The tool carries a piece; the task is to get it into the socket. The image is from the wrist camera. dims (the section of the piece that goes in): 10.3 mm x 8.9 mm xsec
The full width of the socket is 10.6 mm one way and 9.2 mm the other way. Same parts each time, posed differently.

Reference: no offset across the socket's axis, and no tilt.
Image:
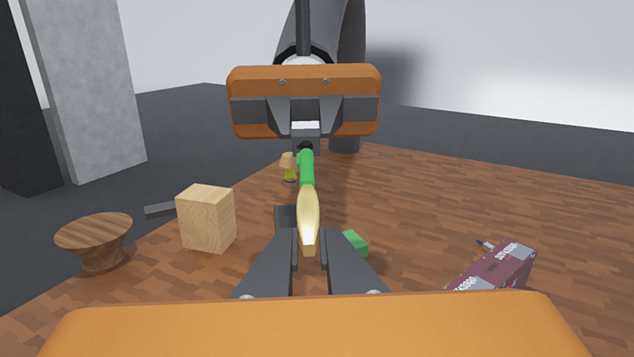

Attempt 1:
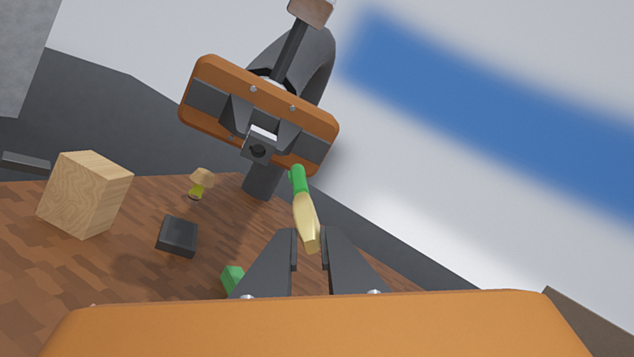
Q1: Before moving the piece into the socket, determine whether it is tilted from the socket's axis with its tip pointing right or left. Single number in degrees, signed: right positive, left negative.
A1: 0
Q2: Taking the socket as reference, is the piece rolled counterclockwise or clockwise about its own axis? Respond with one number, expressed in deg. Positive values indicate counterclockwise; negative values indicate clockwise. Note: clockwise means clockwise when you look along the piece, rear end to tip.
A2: 43
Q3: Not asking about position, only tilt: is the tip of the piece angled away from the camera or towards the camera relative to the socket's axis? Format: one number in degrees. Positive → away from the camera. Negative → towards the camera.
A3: 0
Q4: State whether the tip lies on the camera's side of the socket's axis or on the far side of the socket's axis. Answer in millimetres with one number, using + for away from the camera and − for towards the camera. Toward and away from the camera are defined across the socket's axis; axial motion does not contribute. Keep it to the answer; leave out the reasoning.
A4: 12.0
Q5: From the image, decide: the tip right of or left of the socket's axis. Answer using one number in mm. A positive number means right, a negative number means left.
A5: 23.8
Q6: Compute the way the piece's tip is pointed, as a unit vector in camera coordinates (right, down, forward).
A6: [-0.12, -0.40, 0.91]

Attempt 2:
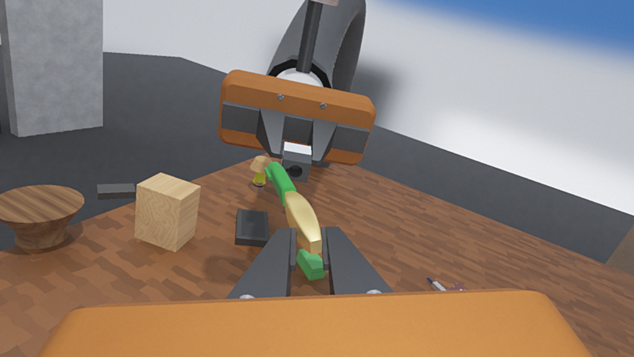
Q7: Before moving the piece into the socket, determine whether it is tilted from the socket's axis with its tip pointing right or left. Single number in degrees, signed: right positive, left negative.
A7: -15
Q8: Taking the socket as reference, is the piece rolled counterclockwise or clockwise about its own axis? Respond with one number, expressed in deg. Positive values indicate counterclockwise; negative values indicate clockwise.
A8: 13
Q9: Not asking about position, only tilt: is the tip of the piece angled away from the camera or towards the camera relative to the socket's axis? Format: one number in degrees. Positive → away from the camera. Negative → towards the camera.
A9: 8
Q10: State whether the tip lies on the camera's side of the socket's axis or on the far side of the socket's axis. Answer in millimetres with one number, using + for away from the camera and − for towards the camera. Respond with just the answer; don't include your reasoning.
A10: -3.3
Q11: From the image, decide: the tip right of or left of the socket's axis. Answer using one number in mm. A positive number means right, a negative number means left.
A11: -13.6
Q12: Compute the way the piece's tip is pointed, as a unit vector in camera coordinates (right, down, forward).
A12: [-0.32, -0.41, 0.85]

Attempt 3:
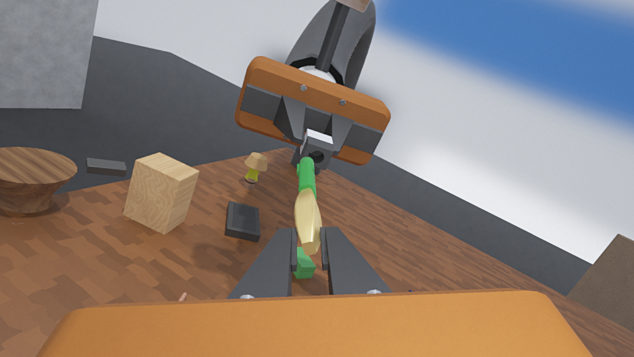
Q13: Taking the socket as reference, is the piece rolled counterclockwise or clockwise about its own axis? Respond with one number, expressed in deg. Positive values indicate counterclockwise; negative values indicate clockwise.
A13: 36
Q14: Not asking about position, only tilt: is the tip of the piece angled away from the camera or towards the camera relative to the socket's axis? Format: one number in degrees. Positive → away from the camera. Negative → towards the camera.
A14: 3
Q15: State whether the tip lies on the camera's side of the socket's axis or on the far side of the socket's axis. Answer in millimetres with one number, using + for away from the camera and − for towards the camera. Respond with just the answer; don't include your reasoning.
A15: -0.5
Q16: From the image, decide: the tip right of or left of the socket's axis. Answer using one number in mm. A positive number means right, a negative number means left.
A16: -6.9
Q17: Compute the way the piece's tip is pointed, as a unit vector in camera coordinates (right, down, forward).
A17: [-0.04, -0.46, 0.89]
